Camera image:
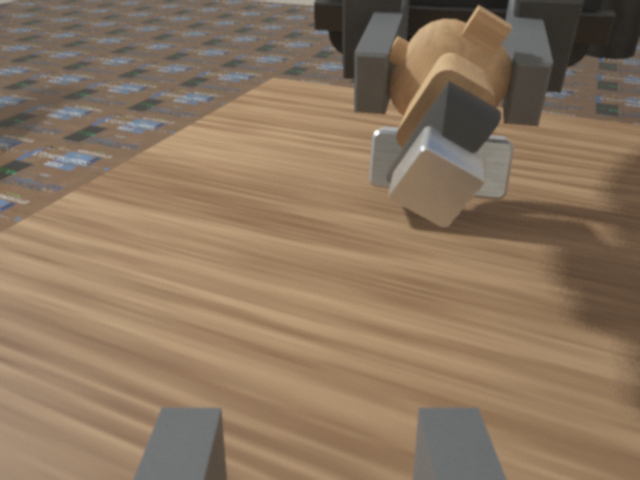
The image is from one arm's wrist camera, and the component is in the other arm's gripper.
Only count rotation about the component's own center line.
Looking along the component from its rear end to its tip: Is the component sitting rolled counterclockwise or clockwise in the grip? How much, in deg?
counterclockwise, 27°
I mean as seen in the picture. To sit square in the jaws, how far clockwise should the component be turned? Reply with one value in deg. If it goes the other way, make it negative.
-27
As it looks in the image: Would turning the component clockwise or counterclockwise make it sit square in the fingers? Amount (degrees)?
counterclockwise, 27°
